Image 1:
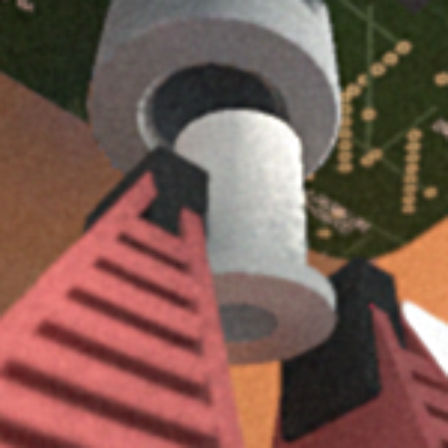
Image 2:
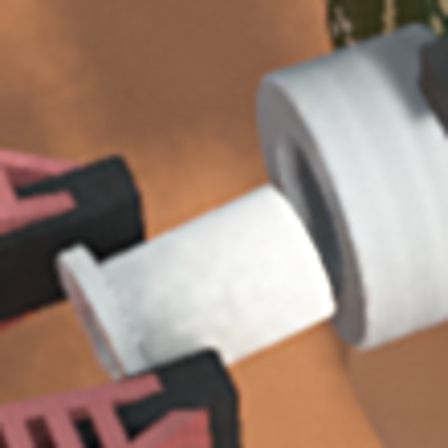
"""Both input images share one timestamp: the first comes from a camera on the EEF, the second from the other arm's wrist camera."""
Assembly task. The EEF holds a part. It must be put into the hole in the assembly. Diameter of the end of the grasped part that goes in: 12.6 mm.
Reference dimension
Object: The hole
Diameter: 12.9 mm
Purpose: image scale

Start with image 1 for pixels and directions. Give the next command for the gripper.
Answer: Tilt the part's tail end 6 degrees toward the viewer, pivoting on its tip. Shift the part 3 mm to the left and 2 mm toward the viewer. Then slide it straight in.
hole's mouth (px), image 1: x=213, y=121
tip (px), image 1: x=237, y=153
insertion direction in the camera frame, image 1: [-0.01, -0.69, 0.73]
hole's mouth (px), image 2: x=310, y=214
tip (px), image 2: x=297, y=250
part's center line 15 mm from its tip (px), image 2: x=145, y=324
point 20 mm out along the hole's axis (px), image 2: x=99, y=288
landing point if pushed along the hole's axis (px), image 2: x=324, y=240
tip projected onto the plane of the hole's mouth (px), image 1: x=237, y=136

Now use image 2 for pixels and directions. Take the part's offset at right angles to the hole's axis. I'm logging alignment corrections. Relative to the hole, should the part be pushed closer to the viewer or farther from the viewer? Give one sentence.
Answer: It should be pushed farther from the viewer.
